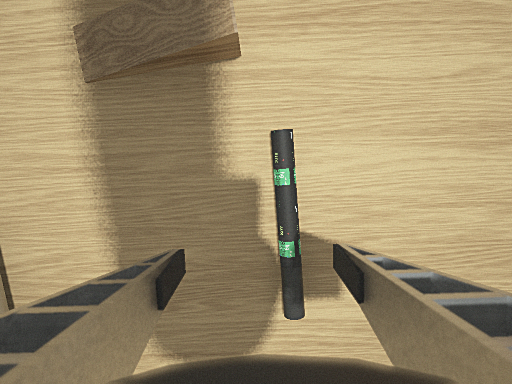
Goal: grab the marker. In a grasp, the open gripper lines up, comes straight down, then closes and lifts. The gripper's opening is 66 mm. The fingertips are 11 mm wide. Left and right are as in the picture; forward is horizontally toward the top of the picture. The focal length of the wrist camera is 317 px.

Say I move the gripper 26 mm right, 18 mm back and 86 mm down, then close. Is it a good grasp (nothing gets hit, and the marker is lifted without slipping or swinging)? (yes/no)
no

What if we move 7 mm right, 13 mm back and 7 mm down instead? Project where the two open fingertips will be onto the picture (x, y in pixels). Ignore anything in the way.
(204, 282) and (343, 277)

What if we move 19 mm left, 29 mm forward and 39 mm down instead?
(165, 187) and (283, 183)
